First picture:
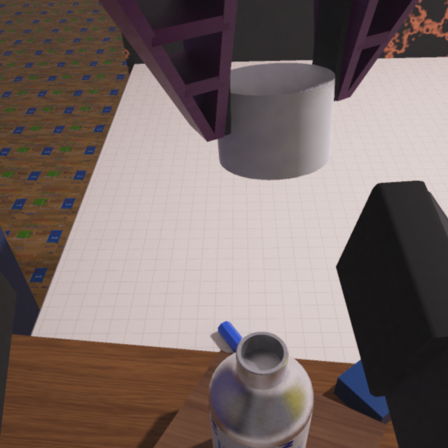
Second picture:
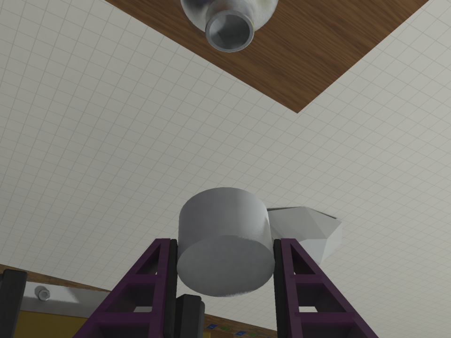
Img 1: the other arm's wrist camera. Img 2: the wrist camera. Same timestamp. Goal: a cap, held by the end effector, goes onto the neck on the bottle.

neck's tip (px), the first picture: (262, 351)
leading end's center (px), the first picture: (274, 156)
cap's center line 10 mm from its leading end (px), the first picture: (273, 112)
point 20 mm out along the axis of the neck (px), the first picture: (263, 316)
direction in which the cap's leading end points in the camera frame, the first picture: [0.07, 0.81, 0.58]
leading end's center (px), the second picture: (223, 219)
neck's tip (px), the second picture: (229, 32)
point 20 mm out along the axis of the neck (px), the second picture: (230, 65)
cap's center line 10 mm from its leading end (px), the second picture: (225, 246)
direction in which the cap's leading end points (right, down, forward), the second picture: [-0.04, -0.65, 0.76]
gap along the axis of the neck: 83.0 mm
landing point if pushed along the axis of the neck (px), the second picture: (224, 42)
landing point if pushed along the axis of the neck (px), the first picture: (264, 363)
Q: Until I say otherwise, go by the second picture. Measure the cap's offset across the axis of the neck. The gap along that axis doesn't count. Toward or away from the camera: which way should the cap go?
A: Toward the camera
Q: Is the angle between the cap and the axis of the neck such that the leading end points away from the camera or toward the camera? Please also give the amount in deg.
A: away, 9°
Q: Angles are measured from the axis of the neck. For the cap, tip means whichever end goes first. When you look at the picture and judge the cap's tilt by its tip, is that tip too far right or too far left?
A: The tip is too far left.
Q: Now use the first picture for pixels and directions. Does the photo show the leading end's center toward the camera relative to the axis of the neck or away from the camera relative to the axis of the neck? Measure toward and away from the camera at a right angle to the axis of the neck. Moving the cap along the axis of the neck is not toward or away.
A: toward
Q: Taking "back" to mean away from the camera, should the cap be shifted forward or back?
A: back
